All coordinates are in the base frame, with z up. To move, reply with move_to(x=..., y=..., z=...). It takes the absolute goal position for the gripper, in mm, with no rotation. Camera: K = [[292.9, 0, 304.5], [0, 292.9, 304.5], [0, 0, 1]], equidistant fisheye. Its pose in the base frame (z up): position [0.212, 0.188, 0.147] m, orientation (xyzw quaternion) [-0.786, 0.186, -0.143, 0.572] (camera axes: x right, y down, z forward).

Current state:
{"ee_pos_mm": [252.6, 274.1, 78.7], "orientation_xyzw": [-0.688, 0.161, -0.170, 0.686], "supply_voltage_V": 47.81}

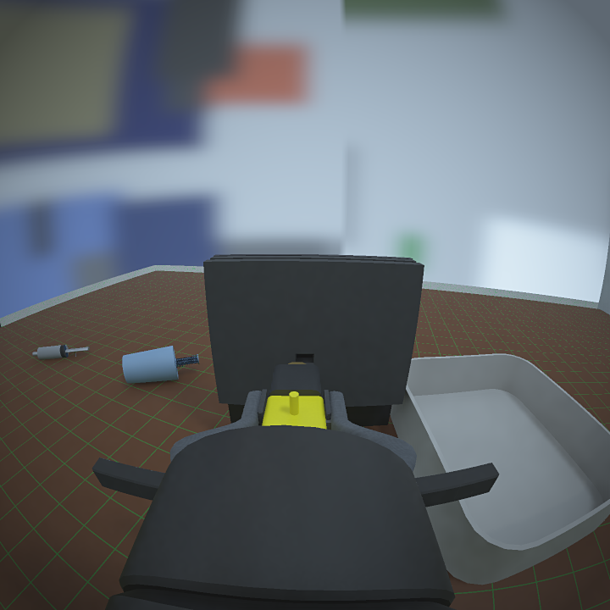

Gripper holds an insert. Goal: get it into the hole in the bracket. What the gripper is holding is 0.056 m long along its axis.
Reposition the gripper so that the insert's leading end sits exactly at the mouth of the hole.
move_to(x=263.4, y=287.3, z=72.9)
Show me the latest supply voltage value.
47.81 V
